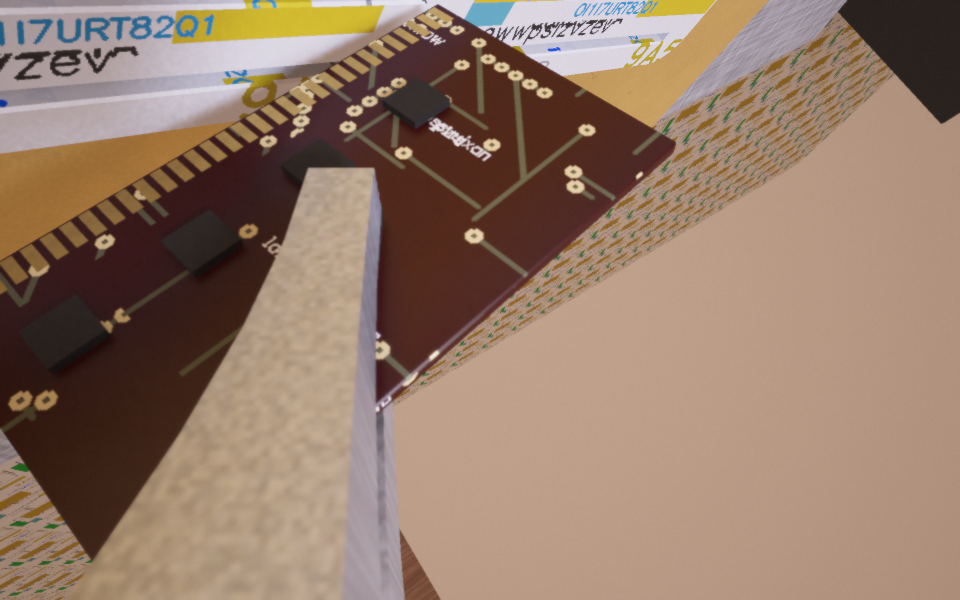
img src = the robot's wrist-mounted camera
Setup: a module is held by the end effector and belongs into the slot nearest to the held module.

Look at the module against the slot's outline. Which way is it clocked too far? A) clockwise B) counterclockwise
B

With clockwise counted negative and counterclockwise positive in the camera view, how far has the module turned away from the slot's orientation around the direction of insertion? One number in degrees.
+20°

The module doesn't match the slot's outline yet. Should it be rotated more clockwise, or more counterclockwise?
It should be rotated more clockwise.

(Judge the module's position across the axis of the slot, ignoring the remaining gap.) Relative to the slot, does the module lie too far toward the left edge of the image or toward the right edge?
It lies too far toward the right edge.

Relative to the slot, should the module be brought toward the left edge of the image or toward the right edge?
It should be brought toward the left edge.

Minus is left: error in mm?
1.8 mm

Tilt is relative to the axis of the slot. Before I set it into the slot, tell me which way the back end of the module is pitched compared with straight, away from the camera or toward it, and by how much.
Toward the camera by 14°

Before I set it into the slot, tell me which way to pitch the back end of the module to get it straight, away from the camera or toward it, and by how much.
Away from the camera by 14°

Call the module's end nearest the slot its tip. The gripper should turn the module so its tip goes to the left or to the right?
So the tip goes to the right.

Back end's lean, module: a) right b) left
a

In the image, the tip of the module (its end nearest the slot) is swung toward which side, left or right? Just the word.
left

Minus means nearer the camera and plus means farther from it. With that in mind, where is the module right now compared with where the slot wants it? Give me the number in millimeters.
-3.2 mm

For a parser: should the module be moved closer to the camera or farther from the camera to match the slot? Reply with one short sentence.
It should be moved farther from the camera.

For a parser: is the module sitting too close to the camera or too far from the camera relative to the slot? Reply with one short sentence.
It is too close to the camera.
